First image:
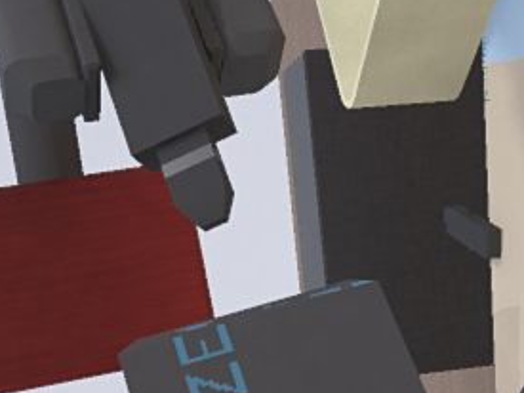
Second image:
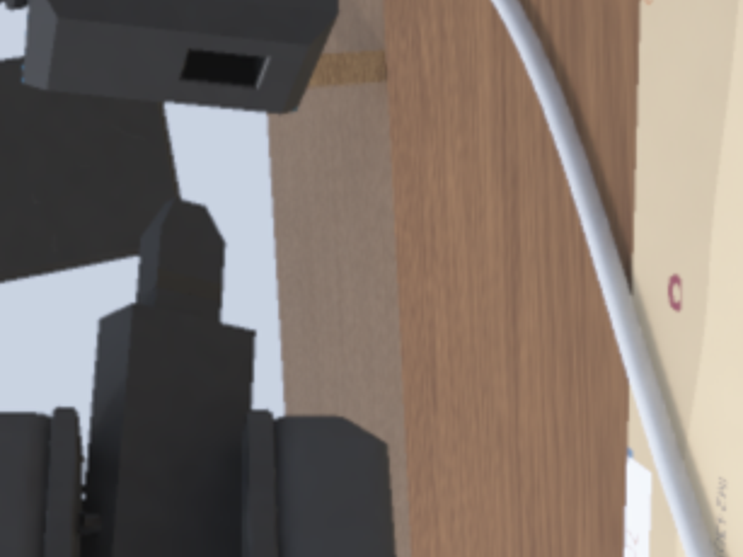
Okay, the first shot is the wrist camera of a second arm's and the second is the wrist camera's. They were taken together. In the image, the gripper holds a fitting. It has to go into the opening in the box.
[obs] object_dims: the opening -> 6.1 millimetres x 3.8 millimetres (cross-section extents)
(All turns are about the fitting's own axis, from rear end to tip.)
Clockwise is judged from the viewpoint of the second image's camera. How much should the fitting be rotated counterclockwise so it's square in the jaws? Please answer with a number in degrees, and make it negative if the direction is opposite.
29
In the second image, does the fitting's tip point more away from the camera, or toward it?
Away
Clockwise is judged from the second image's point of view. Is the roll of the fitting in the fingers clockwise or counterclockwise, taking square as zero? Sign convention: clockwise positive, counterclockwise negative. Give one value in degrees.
29
